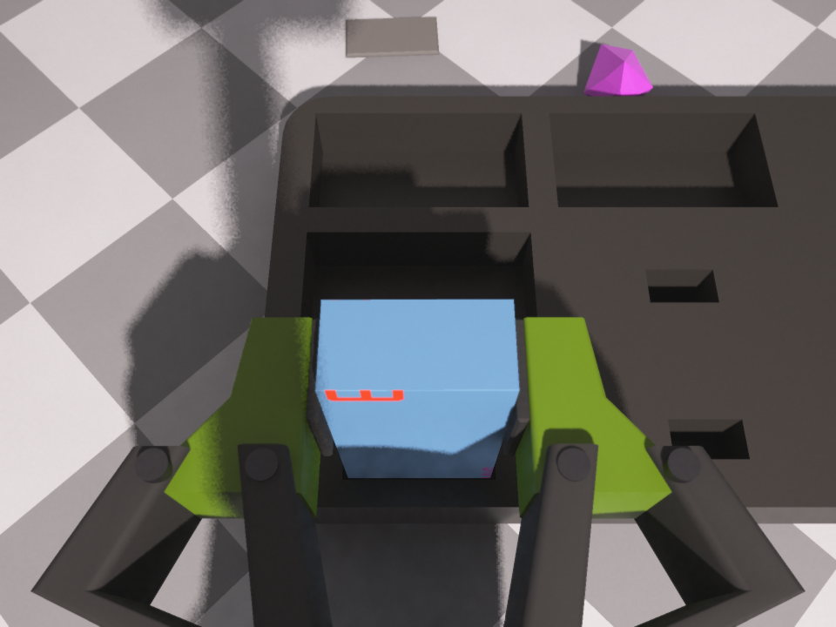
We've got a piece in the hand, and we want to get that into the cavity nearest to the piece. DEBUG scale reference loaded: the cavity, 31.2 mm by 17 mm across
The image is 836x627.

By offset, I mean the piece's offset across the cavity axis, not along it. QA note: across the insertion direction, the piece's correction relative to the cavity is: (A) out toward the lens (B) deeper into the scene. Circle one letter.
B
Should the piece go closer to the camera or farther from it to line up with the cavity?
Farther
